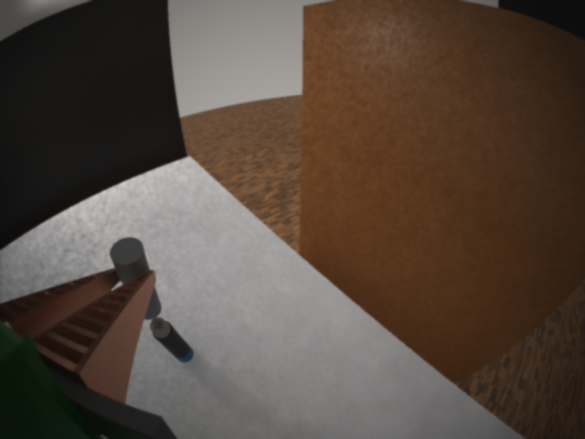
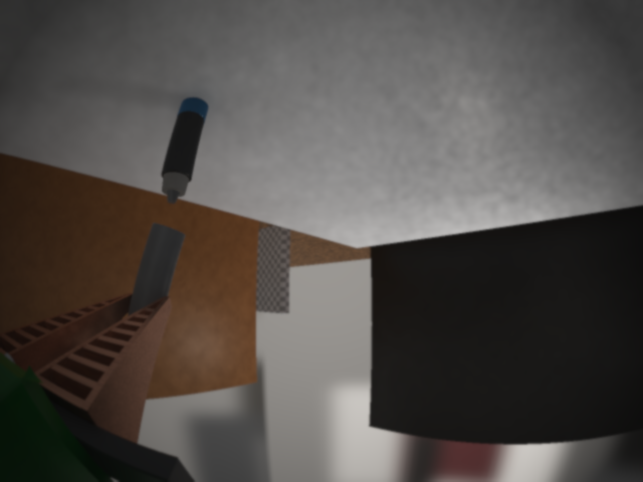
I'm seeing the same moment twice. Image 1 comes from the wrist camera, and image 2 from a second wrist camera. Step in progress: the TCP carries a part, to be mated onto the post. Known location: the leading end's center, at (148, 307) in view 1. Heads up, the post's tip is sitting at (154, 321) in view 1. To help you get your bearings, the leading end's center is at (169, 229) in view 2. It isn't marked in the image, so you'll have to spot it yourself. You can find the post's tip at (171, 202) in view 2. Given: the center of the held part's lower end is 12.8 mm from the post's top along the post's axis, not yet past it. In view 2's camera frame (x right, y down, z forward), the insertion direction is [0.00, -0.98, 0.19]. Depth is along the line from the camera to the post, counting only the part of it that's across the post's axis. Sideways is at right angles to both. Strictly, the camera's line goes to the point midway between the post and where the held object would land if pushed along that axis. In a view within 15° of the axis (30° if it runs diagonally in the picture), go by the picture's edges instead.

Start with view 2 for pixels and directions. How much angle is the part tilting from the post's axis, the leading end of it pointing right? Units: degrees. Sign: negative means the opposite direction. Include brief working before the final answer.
Leading end at (169, 229)
30 mm back along its center line: (151, 287)
If it were straight, that would be at (163, 290)
The difference has a component of 12.3 px left
At about 1.96 px/mm, that's 12.3 / 1.96 = 6.3 mm
Its back end leans asin(6.3 / 30) = 12° that way, so its leading end points right
So: 12
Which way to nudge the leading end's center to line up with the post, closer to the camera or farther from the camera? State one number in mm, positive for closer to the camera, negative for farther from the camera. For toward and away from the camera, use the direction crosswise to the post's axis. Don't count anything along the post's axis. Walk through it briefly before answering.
View 2: leading end at (169, 229), post at (171, 202)
View 1: leading end at (148, 307), post at (154, 321)
Let g be the gap along the axis, d the offset away from view 2's camera, and s the offset to the right in view 2
s ≈ 0.8 mm
In view 2 it looks 13.1 mm out along the axis: 0.95 g + 0.32 d = 13.1
In view 1 it looks 3.1 mm across the axis (right is positive): 1.0 d + 0.01 s = 3.1
Solving: g = 12.7 mm, d = 3.1 mm
So: 3.1
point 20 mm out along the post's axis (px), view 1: (141, 305)
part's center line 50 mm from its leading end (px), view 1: (129, 258)
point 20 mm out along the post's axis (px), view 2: (165, 242)
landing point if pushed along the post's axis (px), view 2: (172, 204)
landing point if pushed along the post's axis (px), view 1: (156, 317)
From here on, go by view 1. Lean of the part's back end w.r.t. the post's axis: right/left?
right
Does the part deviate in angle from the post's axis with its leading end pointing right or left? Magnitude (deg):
left, 8 degrees
